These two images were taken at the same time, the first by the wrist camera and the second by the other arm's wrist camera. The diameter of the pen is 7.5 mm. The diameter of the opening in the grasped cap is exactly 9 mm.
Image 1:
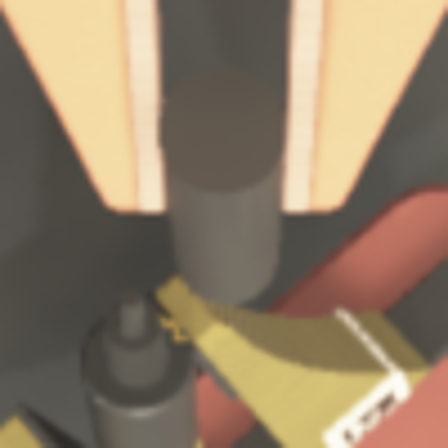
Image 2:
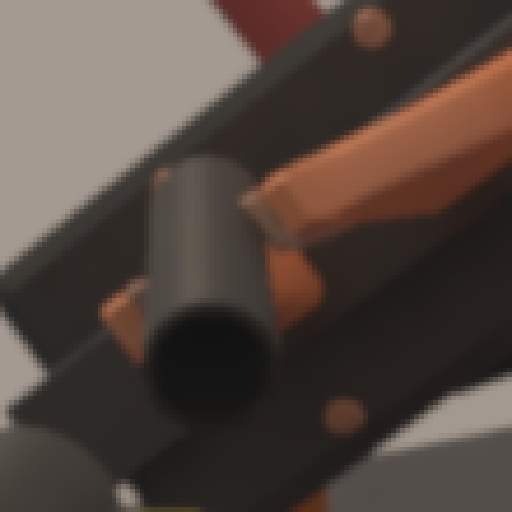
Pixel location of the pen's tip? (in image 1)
[129, 298]

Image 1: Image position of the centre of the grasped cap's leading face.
[226, 255]

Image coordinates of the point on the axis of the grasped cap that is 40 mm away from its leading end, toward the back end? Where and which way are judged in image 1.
[223, 152]

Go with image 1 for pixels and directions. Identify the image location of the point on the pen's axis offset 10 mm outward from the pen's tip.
[125, 263]

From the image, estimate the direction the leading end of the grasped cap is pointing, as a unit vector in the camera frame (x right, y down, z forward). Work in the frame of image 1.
[0.01, 0.24, 0.97]

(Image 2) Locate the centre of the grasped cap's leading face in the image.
[211, 367]

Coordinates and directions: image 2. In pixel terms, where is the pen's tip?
[74, 462]

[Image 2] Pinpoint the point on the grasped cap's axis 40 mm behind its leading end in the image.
[207, 229]

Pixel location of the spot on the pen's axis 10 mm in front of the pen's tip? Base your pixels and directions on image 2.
[95, 433]

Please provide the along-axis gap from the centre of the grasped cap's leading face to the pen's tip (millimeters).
9.2 mm

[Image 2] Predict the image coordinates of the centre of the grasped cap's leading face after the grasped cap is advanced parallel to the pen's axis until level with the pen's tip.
[196, 391]

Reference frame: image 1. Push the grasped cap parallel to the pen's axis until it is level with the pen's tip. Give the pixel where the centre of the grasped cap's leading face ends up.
[226, 288]

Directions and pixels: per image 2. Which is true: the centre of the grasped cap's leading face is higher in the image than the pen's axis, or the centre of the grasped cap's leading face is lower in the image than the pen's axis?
Higher

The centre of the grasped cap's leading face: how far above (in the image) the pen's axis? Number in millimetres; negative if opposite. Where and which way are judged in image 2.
5.9

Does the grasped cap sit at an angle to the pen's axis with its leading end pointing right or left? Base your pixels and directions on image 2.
Right

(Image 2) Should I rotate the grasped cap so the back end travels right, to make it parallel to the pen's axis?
Yes

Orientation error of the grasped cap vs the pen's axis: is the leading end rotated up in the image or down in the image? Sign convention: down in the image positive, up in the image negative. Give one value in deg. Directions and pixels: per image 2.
8

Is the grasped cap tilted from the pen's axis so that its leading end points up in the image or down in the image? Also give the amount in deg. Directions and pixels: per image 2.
Down, 8°

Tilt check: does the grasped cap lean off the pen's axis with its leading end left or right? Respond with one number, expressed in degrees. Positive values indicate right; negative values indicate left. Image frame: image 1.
1

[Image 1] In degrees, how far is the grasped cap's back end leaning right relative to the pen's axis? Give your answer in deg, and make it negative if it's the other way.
-1
